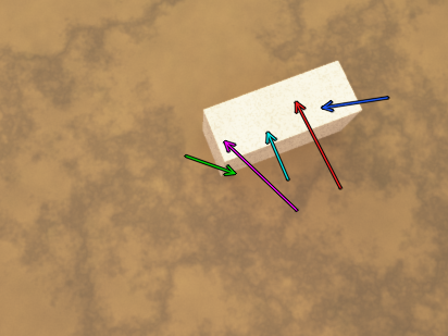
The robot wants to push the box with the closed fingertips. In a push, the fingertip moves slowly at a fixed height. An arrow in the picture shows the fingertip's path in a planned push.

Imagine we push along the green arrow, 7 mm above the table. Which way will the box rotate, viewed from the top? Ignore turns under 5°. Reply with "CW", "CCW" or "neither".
CCW

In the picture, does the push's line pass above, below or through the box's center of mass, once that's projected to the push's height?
Below it

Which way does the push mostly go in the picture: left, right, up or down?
right

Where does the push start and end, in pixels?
From [185, 156] to [234, 173]
